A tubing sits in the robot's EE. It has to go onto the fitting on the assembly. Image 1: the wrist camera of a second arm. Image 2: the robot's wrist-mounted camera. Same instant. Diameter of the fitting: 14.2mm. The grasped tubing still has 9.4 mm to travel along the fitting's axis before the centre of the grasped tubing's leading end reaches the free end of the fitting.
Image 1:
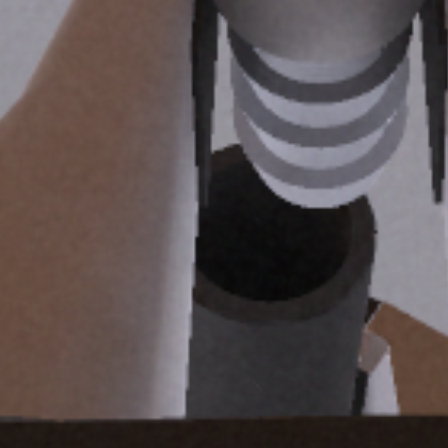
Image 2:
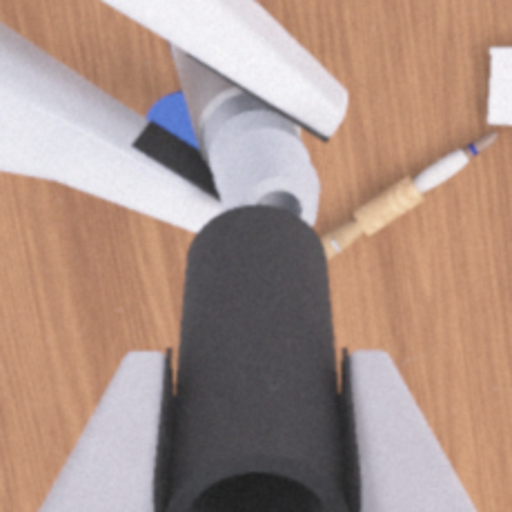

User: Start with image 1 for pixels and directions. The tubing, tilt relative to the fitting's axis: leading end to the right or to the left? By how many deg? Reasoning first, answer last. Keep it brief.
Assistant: Leading end at (268, 227)
30 mm back along its center line: (251, 411)
If it were straight, that would be at (275, 372)
The difference has a component of 24.1 px to the left
At about 10.35 px/mm, that's 24.1 / 10.35 = 2.3 mm
Its rear end leans asin(2.3 / 30) = 4° that way, so its leading end points to the right
Answer: right, 4°
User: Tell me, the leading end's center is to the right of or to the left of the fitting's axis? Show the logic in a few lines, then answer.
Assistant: Leading end at (268, 227), fitting at (320, 147)
Gap along the axis ≈ 9.4 mm
Pushed straight on, it lands at (265, 173)
Its miss has a component of 55.2 px to the left
Scale that way ≈ 12.05 px/mm
Offset = 55.2 / 12.05 = 4.6 mm
Answer: left
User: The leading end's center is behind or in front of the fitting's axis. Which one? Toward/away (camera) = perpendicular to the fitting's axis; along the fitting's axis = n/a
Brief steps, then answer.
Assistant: Image 1: leading end at (268, 227), fitting at (320, 147)
Image 2: leading end at (256, 265), fitting at (277, 213)
Let g be the gap along the axis, d the offset away from image 1's camera, and s the offset to the right in image 1
s ≈ -4.6 mm
In image 1 it looks 6.7 mm out along the axis: 0.49 g - 0.87 d - 0.02 s = 6.7
In image 2 it looks 5.7 mm out along the axis: 0.5 g + 0.67 d - 0.55 s = 5.7
Solving: g = 9.4 mm, d = -2.3 mm
Answer: in front
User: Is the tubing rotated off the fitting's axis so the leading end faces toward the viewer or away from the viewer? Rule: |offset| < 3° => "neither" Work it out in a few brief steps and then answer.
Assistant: Leading end at (268, 227)
30 mm back along its center line: (251, 411)
If it were straight, that would be at (275, 372)
The difference has a component of 39.7 px toward the viewer
At about 10.08 px/mm, that's 39.7 / 10.08 = 3.9 mm
Its rear end leans asin(3.9 / 30) = 7° that way, so its leading end points away from the viewer
Answer: away
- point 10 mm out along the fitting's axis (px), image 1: (320, 204)
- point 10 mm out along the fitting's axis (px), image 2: (290, 248)
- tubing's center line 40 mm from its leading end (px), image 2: (257, 452)
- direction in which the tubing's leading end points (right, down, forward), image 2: [0.00, -0.50, 0.87]
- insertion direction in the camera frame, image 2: [-0.16, -0.50, 0.85]
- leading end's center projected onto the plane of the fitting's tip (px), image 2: (246, 231)
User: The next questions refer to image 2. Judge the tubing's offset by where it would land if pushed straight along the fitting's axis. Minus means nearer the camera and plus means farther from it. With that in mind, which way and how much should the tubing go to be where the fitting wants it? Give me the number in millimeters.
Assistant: -1.3 mm
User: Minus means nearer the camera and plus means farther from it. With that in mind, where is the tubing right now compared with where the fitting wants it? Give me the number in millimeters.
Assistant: +1.3 mm
